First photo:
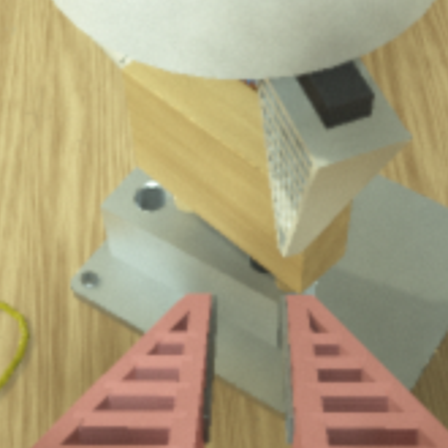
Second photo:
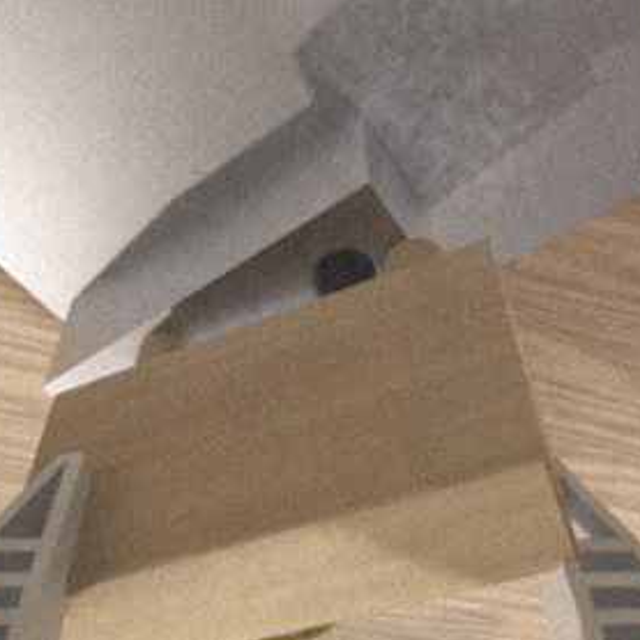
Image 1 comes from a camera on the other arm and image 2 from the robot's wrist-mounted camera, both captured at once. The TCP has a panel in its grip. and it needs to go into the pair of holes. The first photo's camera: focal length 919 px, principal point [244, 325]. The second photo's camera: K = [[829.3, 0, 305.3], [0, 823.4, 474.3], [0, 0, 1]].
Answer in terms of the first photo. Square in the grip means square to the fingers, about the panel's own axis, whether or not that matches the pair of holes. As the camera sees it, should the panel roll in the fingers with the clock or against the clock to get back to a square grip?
with the clock
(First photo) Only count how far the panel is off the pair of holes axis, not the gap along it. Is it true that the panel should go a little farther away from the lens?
Yes
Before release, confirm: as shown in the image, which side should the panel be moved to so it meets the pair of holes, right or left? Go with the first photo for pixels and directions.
Left
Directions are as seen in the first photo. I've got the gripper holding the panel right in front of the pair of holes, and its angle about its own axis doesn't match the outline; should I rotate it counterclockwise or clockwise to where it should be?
Rotate it 11° counterclockwise.
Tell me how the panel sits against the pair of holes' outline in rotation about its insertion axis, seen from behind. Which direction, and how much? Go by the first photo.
Clockwise, 11 degrees
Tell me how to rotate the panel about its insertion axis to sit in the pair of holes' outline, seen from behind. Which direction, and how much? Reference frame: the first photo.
Counterclockwise, 11 degrees
